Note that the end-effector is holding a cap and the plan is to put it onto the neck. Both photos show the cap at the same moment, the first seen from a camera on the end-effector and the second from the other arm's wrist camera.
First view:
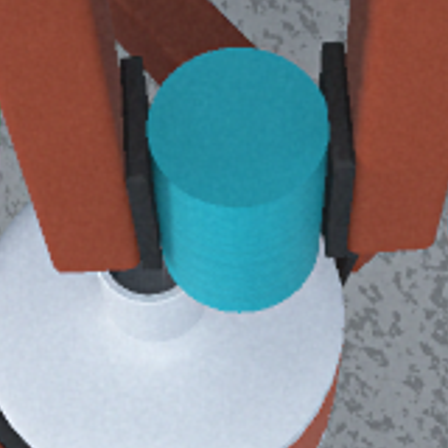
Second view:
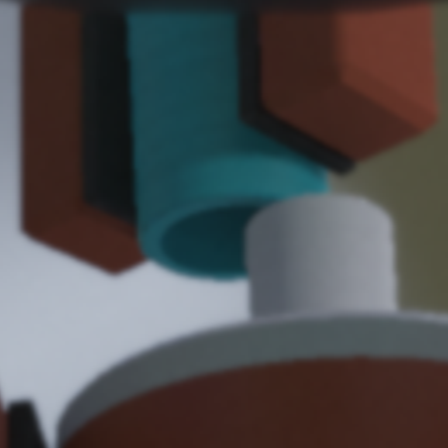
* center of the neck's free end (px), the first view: (149, 252)
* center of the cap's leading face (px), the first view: (240, 241)
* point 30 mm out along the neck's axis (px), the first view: (129, 124)
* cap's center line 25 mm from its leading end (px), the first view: (238, 126)
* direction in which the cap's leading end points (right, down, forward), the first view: [0.05, 0.39, 0.92]
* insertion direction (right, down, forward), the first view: [0.05, 0.36, 0.93]
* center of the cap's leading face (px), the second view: (235, 241)
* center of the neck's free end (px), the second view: (318, 228)
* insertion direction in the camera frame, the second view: [0.03, 0.97, -0.24]
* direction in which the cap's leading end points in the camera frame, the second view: [0.05, 0.98, -0.21]
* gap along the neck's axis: 2.8 mm
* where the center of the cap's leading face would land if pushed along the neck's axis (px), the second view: (236, 270)
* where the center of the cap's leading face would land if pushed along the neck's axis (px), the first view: (240, 251)

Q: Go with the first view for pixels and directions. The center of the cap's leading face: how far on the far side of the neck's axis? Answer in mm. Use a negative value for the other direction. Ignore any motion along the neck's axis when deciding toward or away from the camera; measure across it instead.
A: -0.8

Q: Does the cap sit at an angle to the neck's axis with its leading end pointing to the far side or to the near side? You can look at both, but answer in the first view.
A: near side

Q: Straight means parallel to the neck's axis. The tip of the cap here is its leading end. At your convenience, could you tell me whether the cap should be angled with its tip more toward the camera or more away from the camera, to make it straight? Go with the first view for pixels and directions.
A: Away

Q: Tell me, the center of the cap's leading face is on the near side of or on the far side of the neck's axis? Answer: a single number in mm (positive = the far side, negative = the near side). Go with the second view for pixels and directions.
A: 6.9

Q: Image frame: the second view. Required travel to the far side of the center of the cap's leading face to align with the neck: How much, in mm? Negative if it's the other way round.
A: -6.9

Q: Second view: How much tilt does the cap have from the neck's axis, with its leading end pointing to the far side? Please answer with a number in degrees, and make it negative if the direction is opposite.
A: 1.4

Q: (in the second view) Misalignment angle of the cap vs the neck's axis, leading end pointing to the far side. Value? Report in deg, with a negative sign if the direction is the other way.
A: 1.4
